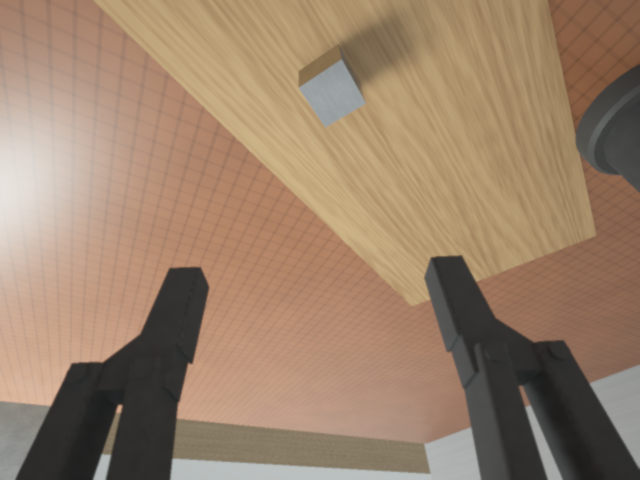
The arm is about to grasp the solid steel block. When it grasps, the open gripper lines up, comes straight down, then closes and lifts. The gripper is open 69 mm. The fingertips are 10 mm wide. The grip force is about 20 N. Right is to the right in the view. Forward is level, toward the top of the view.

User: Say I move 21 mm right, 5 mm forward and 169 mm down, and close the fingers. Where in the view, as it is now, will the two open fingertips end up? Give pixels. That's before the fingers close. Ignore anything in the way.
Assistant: (286, 56) and (394, 53)

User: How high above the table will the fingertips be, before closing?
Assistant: 6 mm

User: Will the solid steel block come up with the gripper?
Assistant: No.
